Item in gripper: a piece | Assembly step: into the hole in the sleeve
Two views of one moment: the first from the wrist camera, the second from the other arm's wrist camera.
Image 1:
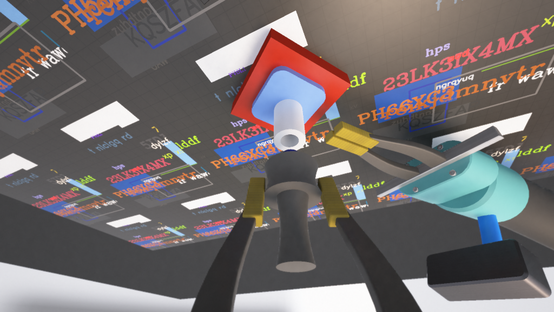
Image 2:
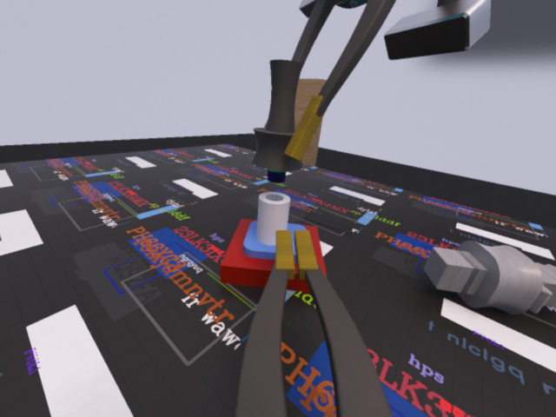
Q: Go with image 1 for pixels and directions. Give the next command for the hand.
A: It's lined up and straight, so push it straight in.
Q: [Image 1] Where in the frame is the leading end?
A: (290, 155)
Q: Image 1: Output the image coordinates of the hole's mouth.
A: (289, 141)
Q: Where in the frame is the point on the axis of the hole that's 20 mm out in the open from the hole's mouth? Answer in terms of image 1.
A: (290, 163)
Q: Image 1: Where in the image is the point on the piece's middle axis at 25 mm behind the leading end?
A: (291, 187)
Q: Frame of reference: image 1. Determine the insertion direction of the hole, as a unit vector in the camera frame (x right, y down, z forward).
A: [0.00, -0.76, 0.64]
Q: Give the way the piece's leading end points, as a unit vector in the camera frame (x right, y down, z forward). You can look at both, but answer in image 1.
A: [0.00, -0.76, 0.64]
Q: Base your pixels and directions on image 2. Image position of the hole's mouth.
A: (274, 197)
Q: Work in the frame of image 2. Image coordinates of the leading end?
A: (276, 180)
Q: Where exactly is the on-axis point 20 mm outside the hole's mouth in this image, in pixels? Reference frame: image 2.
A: (276, 170)
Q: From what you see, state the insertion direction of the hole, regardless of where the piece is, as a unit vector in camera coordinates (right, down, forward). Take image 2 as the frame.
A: [-0.09, 0.91, 0.42]
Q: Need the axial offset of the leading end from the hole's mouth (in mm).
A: 13
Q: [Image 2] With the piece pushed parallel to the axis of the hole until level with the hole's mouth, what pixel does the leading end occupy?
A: (274, 197)
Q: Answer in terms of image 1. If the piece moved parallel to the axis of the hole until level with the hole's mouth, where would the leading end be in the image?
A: (289, 141)
